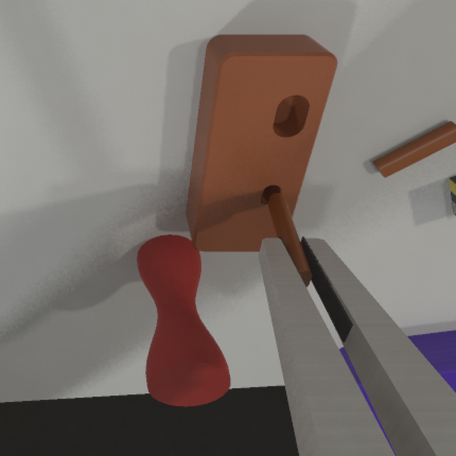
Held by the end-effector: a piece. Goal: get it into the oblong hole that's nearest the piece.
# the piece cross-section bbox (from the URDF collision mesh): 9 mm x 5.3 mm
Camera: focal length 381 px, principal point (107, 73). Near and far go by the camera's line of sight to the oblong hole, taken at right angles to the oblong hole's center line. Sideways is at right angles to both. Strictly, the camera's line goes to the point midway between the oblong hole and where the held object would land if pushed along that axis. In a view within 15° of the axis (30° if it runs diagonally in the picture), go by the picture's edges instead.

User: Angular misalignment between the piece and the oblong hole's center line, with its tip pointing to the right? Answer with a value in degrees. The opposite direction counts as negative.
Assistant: 8
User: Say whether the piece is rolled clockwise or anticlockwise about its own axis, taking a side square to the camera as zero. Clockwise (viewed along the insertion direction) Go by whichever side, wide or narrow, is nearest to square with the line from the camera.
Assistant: clockwise
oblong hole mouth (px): (271, 195)
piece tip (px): (276, 201)
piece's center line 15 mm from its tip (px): (286, 233)
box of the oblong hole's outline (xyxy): [261, 185, 280, 205]
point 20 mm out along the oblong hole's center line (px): (293, 238)
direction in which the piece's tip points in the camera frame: [0.15, -0.45, 0.88]
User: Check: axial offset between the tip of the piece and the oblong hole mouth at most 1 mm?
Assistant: no
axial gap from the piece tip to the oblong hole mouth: 3.4 mm
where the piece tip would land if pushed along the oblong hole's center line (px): (272, 195)
